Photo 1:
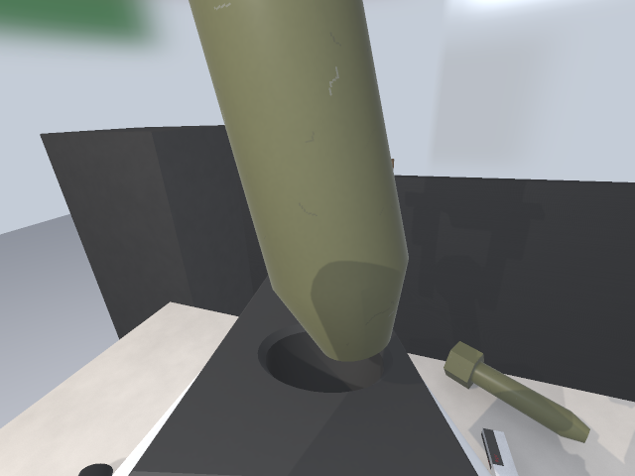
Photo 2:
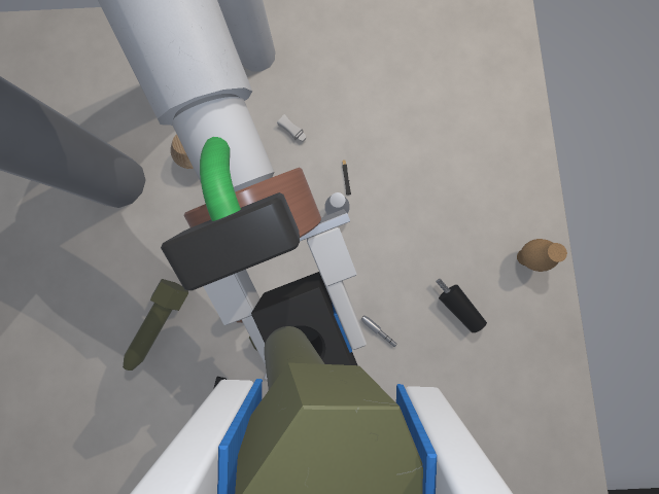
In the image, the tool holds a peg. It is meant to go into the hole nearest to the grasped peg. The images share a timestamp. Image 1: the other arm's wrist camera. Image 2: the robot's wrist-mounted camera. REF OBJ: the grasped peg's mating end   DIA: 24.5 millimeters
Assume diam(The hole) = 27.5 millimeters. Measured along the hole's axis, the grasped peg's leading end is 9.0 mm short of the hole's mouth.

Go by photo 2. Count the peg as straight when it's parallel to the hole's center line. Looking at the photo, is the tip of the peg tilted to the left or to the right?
To the left.

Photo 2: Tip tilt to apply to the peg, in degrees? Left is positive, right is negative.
-10°

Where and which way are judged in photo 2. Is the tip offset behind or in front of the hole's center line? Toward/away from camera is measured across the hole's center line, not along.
in front

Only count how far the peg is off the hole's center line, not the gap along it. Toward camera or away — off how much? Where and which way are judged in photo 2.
7 mm toward the camera.

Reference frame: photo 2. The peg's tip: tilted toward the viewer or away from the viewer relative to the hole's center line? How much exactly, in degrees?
away, 13°

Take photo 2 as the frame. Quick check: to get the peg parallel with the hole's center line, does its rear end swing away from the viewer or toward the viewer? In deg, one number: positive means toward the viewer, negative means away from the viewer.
-13

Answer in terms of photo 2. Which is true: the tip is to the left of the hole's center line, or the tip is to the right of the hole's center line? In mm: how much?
left, 11 mm

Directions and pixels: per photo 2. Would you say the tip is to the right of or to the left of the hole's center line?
left
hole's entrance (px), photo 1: [324, 349]
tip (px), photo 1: [355, 338]
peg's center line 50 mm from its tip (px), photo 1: [288, 53]
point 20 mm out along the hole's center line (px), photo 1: [328, 266]
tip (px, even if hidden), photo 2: [284, 341]
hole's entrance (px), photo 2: [300, 348]
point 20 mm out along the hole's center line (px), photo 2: [298, 366]
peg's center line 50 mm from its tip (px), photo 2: [295, 373]
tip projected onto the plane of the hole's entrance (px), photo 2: [285, 334]
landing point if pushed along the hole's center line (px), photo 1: [352, 382]

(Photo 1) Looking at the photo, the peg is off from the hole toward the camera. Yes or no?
Yes

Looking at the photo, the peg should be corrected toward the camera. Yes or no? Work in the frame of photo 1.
No

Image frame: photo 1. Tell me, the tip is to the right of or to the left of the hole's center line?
right

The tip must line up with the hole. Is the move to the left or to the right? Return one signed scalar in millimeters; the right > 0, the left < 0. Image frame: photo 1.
-6
